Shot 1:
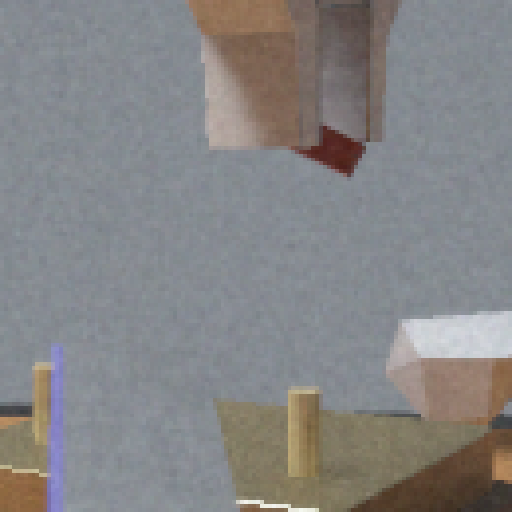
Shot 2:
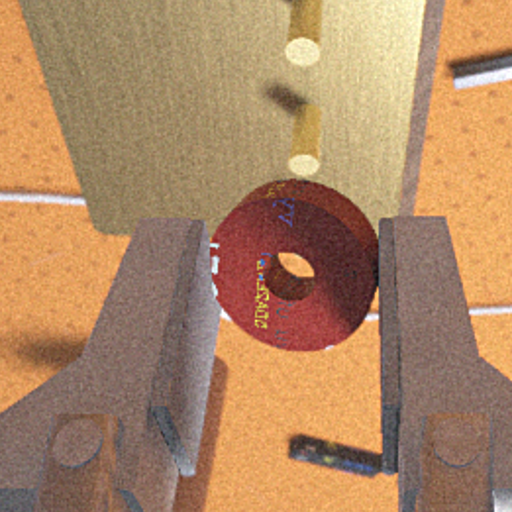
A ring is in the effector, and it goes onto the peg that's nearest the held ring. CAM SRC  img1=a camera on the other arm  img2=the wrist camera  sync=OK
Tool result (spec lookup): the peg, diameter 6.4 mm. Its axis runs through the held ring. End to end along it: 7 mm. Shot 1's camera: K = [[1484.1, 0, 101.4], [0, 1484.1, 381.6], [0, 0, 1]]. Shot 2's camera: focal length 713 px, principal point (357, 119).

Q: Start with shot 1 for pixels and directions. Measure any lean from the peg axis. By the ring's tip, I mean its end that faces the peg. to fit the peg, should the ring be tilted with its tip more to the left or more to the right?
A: right

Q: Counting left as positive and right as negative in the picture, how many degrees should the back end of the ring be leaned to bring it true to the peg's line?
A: 27.4°

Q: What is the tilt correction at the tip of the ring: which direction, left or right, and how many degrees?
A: Right, 27.4°

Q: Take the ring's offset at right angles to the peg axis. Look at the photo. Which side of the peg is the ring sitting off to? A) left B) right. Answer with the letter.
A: A

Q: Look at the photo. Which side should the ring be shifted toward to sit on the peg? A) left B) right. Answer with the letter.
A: B

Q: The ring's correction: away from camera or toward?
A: Away from the camera.

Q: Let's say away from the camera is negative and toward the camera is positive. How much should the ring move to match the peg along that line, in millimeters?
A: -2.1 mm

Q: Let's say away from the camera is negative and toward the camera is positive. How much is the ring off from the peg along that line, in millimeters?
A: +2.1 mm
